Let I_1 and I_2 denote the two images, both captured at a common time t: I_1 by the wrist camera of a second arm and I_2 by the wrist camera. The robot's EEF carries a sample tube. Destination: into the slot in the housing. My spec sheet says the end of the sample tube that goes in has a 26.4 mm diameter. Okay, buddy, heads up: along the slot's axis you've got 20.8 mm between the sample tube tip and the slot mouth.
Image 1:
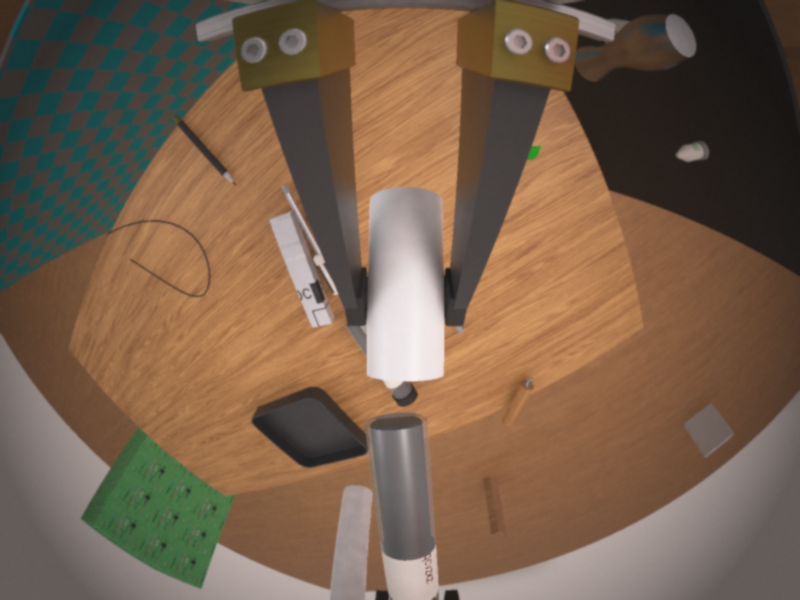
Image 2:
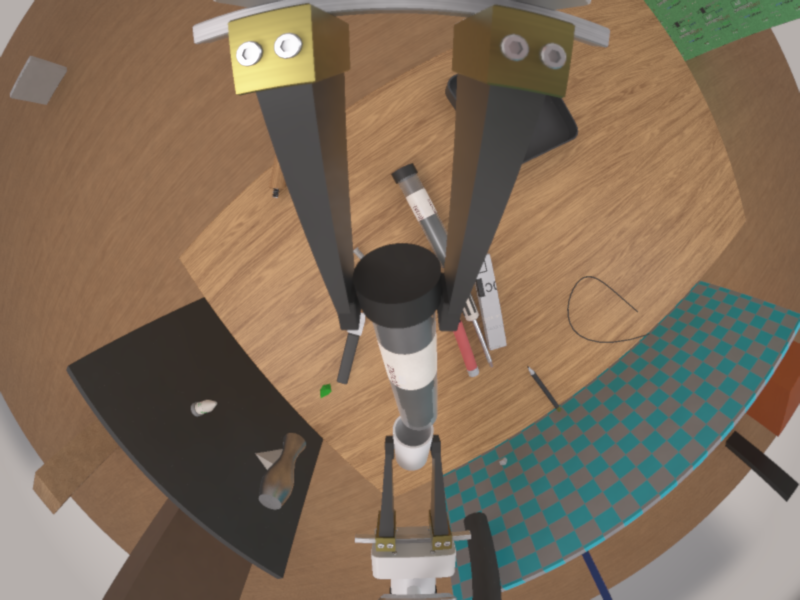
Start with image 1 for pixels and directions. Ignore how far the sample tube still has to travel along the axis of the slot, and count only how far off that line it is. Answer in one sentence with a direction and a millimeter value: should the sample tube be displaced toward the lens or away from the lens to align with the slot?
It should be displaced 4.5 mm toward the lens.
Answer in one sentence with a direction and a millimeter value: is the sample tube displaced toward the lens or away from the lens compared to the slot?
It is displaced 4.5 mm away from the lens.
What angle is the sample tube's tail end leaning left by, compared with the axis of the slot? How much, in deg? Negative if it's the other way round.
-5
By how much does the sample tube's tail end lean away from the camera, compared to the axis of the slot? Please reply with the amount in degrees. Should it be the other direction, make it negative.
-3
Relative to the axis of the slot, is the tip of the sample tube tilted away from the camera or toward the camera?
away
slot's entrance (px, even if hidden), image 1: (405, 373)
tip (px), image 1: (395, 419)
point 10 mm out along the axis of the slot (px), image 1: (405, 397)
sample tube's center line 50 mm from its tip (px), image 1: (405, 516)
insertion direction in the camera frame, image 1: [0.01, -1.00, 0.07]
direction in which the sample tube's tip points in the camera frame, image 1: [-0.09, -0.99, 0.12]
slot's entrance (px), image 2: (413, 429)
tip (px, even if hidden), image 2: (419, 413)
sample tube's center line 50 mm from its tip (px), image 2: (414, 382)
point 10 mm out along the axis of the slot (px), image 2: (413, 424)
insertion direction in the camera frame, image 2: [0.01, 0.70, 0.71]
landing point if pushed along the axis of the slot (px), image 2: (418, 424)
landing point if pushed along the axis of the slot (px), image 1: (396, 372)
